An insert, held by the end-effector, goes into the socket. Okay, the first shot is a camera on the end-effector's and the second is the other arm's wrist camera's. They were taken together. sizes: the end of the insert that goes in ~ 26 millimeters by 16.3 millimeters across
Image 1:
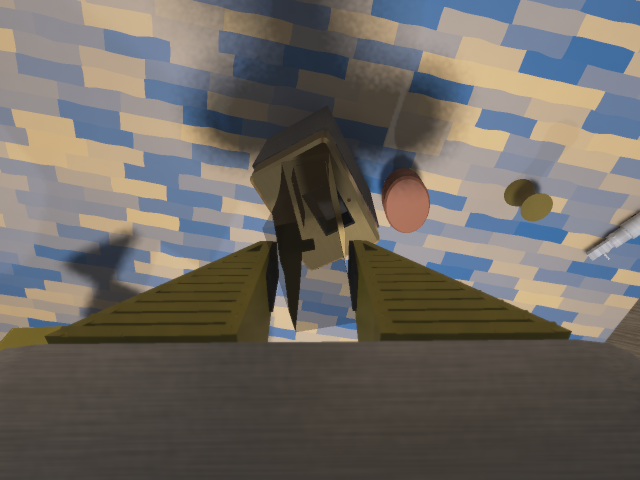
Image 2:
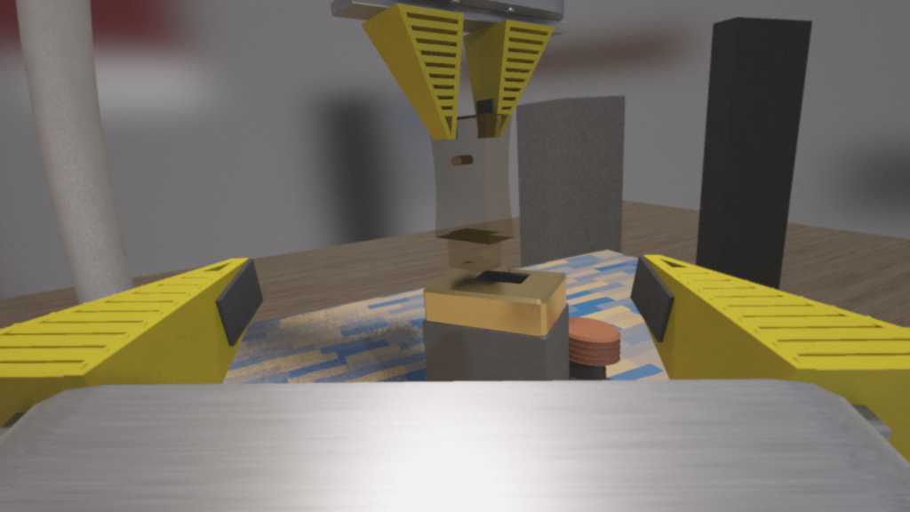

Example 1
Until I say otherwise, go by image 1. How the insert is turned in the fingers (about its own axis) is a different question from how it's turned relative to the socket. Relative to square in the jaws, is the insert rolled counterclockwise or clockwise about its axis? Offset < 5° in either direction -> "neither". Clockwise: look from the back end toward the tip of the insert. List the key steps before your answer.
Across its tip, its midline runs from [300, 189] to [329, 183]
Square in the fingers, that would run from [299, 186] to [329, 186]
So it's rolled about 11° counterclockwise
Answer: counterclockwise
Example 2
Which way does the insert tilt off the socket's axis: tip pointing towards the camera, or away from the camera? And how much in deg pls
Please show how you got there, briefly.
Tip at [314, 186]
50 mm back along its center line: [314, 230]
If it were straight, that would be at [310, 232]
The difference has a component of 1.6 px towards the camera
At about 2.22 px/mm, that's 1.6 / 2.22 = 0.7 mm
Its back end leans asin(0.7 / 50) = 1° that way, so its tip points away from the camera
Answer: 1° away
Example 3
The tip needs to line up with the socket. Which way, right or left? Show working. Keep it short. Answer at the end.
Tip at [314, 186], socket at [329, 209]
Gap along the axis ≈ 4.4 mm
Pushed straight in, it lands at [315, 183]
Its miss has a component of 14.9 px left
Scale that way ≈ 1.87 px/mm
Offset = 14.9 / 1.87 = 8.0 mm
Answer: right
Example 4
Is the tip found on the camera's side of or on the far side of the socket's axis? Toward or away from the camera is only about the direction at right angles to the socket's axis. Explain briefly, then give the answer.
Image 1: tip at [314, 186], socket at [329, 209]
Image 2: tip at [475, 266], socket at [502, 276]
Let g be the gap along the axis, d the offset away from image 1's camera, and s the offset to the right in image 1
s ≈ -8.0 mm
In image 1 it looks -11.9 mm out along the axis: 0.42 g + 0.91 d + 0.04 s = -11.9
In image 2 it looks 6.3 mm out along the axis: 0.95 g - 0.24 d + 0.19 s = 6.3
Solving: g = 4.5 mm, d = -14.8 mm
Answer: camera's side
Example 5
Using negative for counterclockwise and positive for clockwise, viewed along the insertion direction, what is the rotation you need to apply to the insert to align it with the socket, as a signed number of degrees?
-16°
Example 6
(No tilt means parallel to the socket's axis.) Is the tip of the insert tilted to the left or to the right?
The tip is tilted to the left.
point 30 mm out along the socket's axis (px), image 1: [328, 236]
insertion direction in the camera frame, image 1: [0.02, -0.49, 0.87]
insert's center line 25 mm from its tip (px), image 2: [473, 224]
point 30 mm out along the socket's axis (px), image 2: [500, 224]
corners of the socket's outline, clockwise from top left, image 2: [475, 279], [486, 270], [529, 274], [519, 283]
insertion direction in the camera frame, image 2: [0.07, 0.96, 0.26]
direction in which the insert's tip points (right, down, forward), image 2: [0.05, 0.97, 0.23]
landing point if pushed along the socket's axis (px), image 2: [475, 274]
